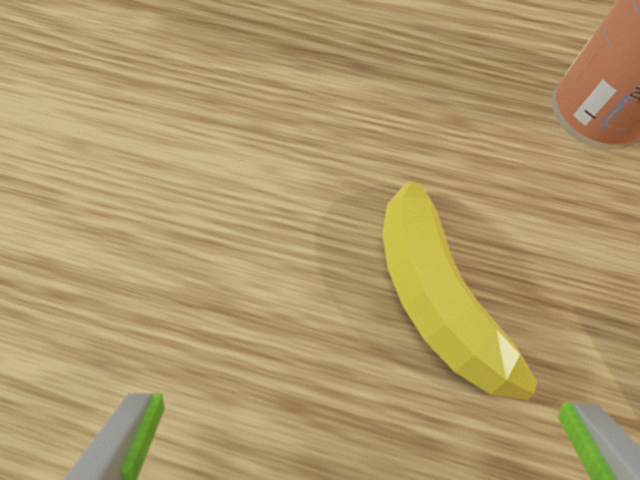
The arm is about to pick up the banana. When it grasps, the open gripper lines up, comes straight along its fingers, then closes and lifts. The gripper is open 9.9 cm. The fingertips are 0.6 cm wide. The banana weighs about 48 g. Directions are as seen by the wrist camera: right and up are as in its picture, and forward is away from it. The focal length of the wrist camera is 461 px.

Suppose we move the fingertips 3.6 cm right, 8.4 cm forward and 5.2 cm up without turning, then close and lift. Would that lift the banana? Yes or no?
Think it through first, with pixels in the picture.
Open fingertips: [312, 213] and [541, 218]
Their height above the table: 3.1 cm
Way in: clear.
Between the pads: nothing. They close 0.5 cm to the side of it.
Answer: No
